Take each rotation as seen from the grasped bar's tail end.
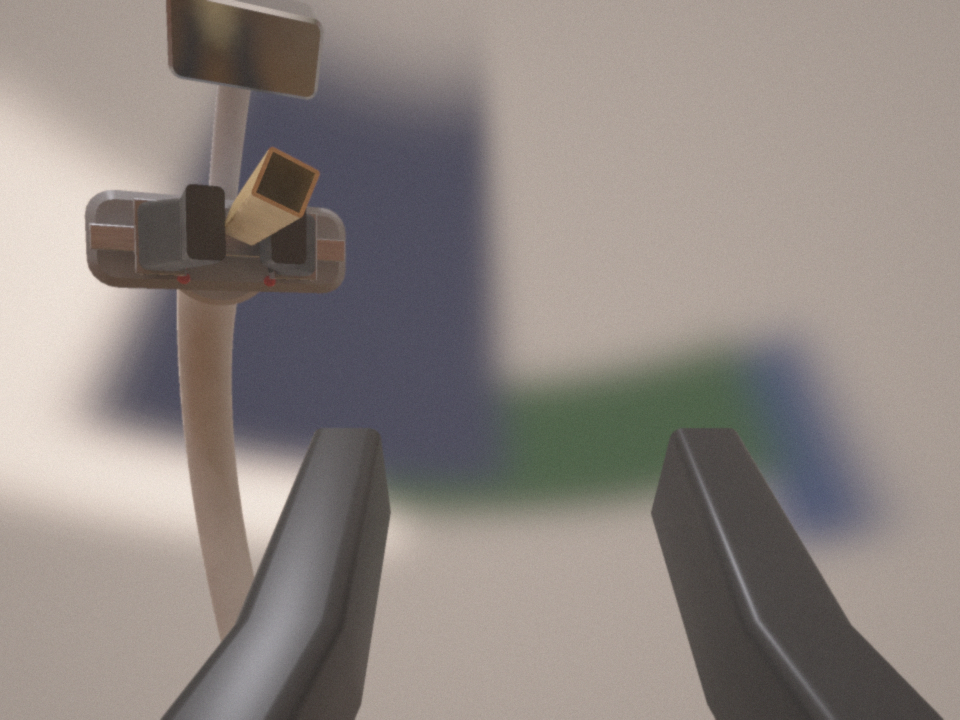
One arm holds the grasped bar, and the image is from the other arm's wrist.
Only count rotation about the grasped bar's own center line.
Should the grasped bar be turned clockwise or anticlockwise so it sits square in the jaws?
clockwise
